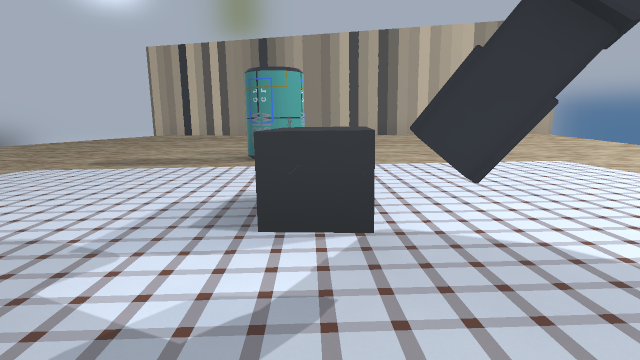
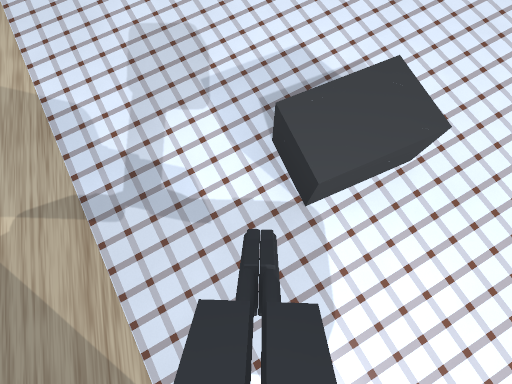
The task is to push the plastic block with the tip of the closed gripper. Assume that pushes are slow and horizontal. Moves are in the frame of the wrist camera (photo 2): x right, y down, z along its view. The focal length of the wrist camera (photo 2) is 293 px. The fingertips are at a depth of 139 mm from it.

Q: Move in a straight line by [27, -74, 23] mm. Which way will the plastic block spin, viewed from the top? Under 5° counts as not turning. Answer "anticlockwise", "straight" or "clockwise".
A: clockwise
